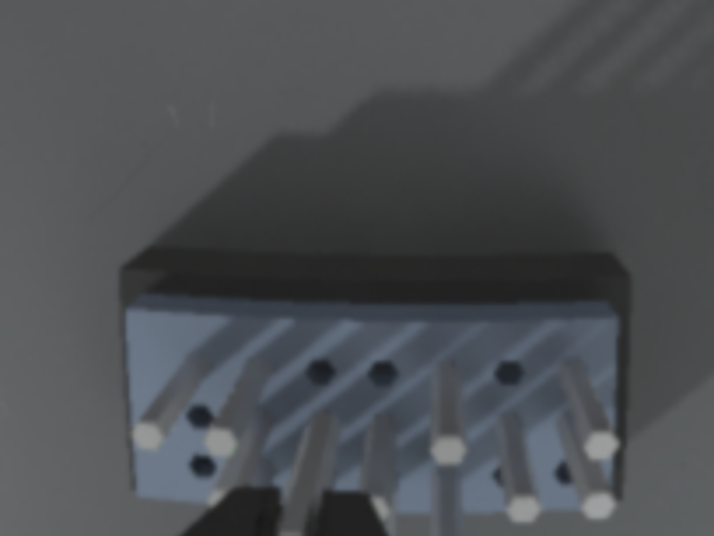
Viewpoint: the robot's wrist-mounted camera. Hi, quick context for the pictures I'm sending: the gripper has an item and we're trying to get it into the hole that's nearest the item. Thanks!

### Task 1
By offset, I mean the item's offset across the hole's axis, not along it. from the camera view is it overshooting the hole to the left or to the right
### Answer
to the right
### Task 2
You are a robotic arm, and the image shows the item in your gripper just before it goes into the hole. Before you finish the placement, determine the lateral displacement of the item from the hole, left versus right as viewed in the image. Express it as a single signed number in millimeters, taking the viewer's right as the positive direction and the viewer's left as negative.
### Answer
+4.1 mm
